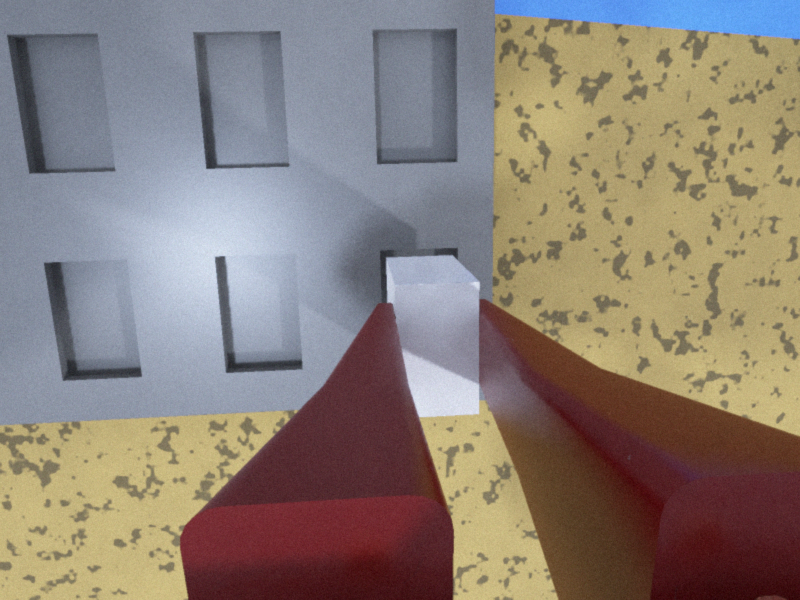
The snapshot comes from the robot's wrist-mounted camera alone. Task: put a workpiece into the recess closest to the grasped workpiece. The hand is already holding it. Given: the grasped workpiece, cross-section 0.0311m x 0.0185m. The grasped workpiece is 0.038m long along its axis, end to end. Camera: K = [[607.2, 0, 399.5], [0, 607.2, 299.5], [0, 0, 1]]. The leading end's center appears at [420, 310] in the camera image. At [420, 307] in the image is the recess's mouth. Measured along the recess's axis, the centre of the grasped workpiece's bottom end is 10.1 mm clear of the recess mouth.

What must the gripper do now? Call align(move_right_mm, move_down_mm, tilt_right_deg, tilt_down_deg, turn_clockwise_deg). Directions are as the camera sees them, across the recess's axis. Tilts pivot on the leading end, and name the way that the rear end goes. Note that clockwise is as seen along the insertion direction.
align(0.9, 1.7, 0, 0, 0)
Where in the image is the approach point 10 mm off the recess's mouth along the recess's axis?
[423, 316]
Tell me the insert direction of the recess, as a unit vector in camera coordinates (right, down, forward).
[-0.07, -0.23, 0.97]
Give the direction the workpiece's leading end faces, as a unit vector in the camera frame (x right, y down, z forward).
[-0.07, -0.23, 0.97]
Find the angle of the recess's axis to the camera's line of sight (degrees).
15°
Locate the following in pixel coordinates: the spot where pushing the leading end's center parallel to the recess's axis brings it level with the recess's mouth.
[417, 302]
